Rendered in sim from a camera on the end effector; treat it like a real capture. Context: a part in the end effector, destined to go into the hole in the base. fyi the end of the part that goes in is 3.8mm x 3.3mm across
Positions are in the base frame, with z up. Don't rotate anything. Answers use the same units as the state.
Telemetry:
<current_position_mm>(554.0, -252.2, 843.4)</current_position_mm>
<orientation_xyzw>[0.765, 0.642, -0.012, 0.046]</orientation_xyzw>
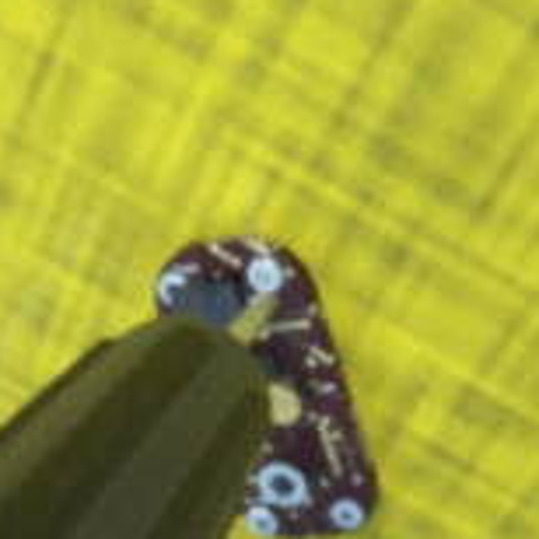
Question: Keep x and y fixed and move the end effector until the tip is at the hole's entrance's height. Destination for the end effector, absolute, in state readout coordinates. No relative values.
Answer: (554.0, -252.2, 842.8)
